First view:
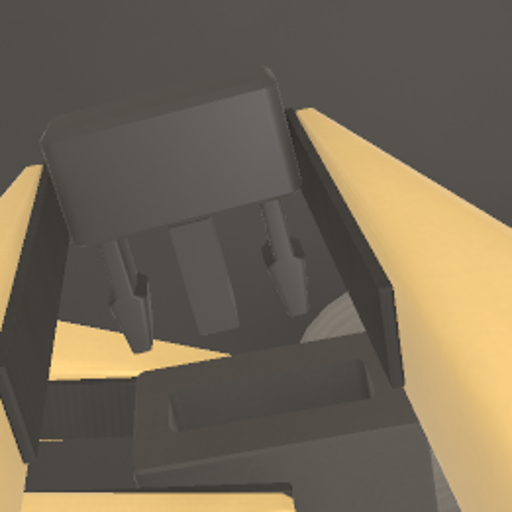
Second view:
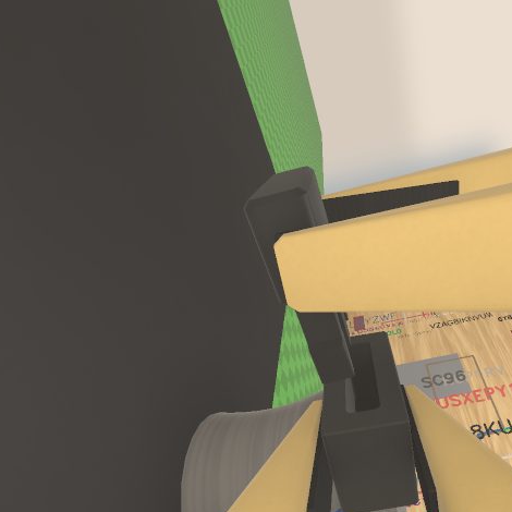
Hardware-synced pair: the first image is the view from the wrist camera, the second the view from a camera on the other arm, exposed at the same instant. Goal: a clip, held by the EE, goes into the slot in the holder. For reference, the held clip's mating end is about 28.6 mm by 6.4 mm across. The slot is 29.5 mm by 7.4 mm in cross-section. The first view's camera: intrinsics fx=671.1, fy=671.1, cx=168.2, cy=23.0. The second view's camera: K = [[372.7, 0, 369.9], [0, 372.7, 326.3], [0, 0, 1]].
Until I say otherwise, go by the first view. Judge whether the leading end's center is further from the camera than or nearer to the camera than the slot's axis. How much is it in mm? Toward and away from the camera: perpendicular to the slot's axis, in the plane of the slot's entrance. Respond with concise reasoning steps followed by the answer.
The first view: leading end at [218, 319], slot at [268, 394]
The second view: leading end at [336, 345], slot at [359, 372]
Let g be the gap along the axis, d the offset away from the first view's camera, and s the offset to the right in the first view
s ≈ -4.7 mm
In the first view it looks 10.5 mm out along the axis: 0.7 g + 0.71 d + 0.02 s = 10.5
In the second view it looks -3.9 mm across the axis (right is positive): -1.0 d - 0.01 s = -3.9
Solving: g = 11.1 mm, d = 3.9 mm
=> 3.9 mm further
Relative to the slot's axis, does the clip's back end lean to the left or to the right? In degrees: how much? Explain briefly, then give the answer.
Leading end at [218, 319]
30 mm back along its center line: [165, 131]
If it were straight, that would be at [176, 136]
The difference has a component of 10.6 px to the left
At about 7.37 px/mm, that's 10.6 / 7.37 = 1.4 mm
Its back end leans asin(1.4 / 30) = 3° that way, so its leading end points to the right
=> 3° left
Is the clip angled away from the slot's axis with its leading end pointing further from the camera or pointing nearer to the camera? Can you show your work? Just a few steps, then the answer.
If it were straight, the clip would be seen about 50° from end-on
It's seen about 55° from end-on
Its back end leans 55 - 50 = 5° further from the camera, so its leading end points nearer to the camera
=> Nearer
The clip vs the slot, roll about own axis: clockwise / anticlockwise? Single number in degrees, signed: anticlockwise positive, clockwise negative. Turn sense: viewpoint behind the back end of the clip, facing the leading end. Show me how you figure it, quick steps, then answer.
Across its leading end, its midline runs from [134, 340] to [305, 298]
Matched to the slot, that would run from [134, 339] to [305, 299]
So it's rolled about 1° anticlockwise
=> 1
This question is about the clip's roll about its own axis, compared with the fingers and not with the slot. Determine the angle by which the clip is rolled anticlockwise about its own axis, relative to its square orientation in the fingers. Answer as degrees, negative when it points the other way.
-2
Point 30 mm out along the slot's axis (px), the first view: [229, 216]
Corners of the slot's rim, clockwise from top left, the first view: [168, 391], [362, 357], [377, 397], [168, 433]
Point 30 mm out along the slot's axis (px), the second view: [337, 252]
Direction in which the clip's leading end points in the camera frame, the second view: [0.22, 0.84, 0.49]
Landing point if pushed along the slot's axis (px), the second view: [345, 386]
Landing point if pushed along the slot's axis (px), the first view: [233, 380]
